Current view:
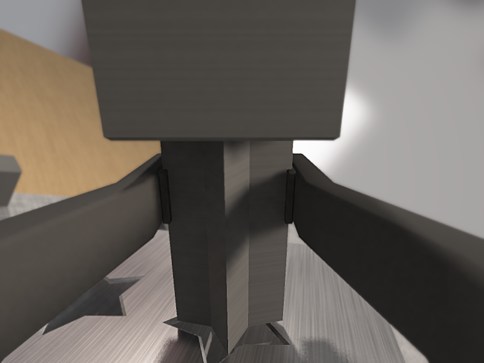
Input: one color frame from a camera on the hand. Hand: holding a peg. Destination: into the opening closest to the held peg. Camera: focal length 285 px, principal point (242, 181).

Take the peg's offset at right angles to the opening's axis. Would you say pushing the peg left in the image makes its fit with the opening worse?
No

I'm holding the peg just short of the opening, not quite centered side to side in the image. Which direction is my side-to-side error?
Rightward.

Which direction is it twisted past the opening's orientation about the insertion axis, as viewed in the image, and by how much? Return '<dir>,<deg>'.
counterclockwise,13

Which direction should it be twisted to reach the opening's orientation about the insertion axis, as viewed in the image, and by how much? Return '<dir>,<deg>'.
clockwise,13

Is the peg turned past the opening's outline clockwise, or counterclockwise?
counterclockwise

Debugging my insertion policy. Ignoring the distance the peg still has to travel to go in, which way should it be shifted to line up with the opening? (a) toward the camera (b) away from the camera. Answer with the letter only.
a

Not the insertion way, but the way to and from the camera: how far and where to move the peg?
2.6 mm closer to the camera

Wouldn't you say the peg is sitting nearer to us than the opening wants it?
No

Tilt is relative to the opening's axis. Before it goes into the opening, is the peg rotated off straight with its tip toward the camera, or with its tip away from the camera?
It's rotated with its tip away from the camera.

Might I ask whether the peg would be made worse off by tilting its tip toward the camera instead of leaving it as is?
No

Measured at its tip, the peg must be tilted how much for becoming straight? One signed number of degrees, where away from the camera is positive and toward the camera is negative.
-7°
